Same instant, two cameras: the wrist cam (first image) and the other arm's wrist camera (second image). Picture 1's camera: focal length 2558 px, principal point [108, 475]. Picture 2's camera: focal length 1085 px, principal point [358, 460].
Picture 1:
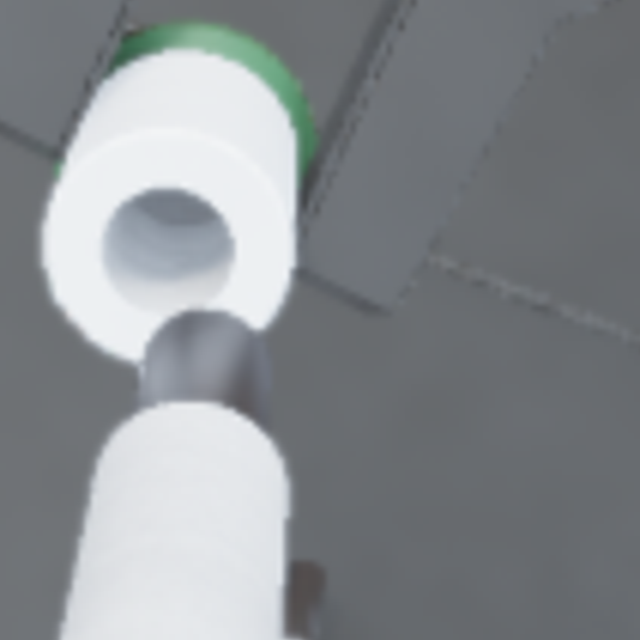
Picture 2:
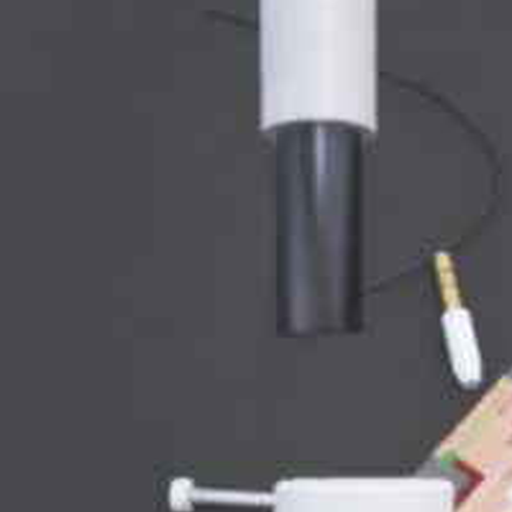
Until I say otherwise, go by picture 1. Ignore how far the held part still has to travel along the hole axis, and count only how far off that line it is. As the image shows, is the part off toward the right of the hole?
Yes
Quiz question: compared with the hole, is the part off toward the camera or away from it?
Away from it
